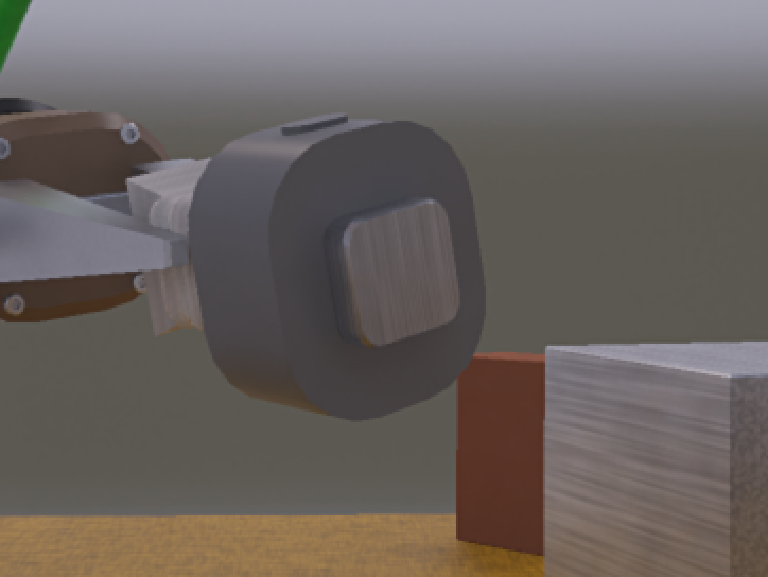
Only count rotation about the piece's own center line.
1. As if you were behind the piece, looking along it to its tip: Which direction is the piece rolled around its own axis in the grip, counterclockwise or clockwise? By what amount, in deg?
Clockwise, 6°
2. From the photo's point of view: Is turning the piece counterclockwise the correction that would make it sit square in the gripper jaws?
No
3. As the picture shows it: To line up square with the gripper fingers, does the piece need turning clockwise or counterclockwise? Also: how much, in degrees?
Clockwise, 6°
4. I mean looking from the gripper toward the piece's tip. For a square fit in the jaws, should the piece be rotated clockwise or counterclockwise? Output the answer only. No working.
Counterclockwise
